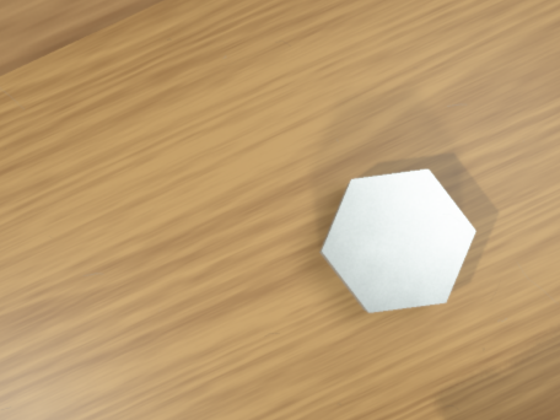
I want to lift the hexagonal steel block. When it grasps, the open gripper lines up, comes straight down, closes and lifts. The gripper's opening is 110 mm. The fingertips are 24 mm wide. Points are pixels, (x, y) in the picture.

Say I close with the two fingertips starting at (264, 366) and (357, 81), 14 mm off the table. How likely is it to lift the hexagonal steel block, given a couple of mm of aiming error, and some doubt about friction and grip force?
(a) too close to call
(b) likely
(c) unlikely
a
